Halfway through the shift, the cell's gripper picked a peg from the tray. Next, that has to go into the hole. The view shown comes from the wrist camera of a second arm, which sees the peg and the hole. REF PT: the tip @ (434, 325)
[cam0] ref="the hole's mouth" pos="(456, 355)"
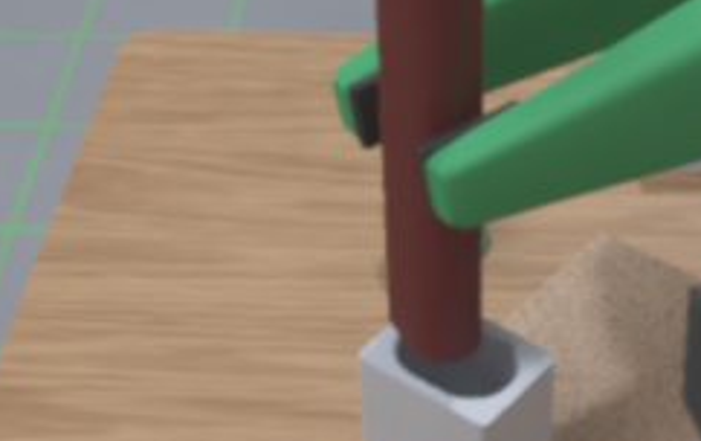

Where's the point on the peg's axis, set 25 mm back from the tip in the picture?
(432, 199)
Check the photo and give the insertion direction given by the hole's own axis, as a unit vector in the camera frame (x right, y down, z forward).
[0.04, 0.76, 0.64]
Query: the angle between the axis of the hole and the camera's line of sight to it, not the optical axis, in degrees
46°
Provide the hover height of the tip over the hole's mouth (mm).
3.8 mm
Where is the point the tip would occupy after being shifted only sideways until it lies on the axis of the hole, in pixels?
(456, 337)
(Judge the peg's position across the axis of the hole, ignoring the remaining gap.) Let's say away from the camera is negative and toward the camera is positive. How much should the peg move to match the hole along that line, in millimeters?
+2.9 mm
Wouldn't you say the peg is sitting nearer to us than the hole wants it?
No
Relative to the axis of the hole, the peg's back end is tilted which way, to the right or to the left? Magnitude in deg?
0°
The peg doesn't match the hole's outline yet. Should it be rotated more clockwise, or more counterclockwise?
It should be rotated more counterclockwise.
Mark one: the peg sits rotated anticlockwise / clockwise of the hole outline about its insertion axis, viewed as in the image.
clockwise
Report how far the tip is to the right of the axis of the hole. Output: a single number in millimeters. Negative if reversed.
-3.3
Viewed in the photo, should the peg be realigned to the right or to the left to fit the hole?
Right
